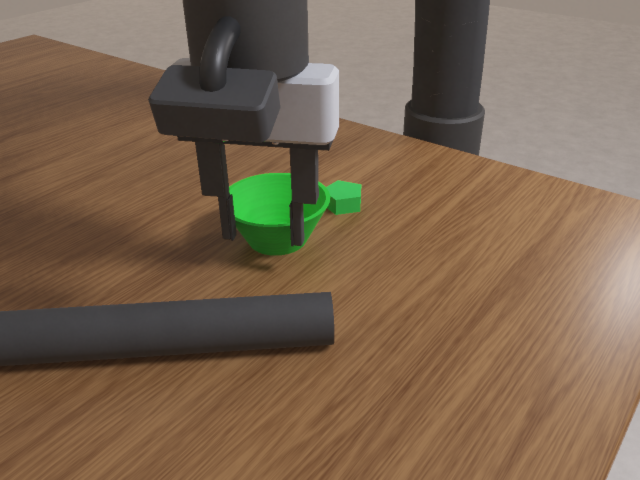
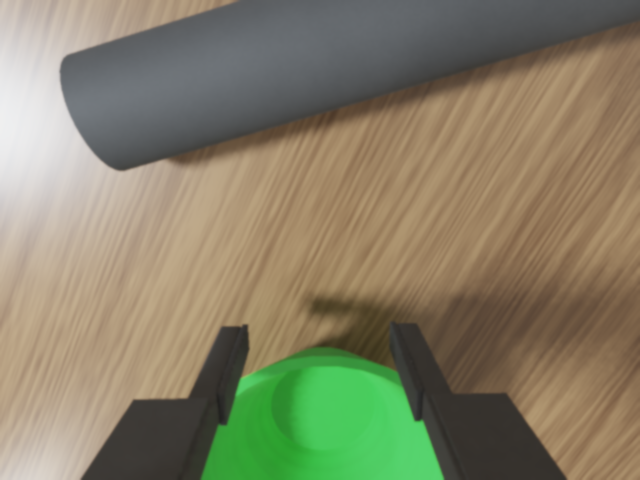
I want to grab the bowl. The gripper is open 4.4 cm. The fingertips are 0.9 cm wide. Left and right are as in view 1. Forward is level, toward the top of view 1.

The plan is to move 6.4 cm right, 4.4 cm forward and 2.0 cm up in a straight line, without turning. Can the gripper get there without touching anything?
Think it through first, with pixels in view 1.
Path of the gripper's tip: [263, 240] to [347, 187]
Height above the table: 2.7 cm to 4.7 cm
After 0.3 cm, a finger hits the bowl at [238, 220].
Answer: No.
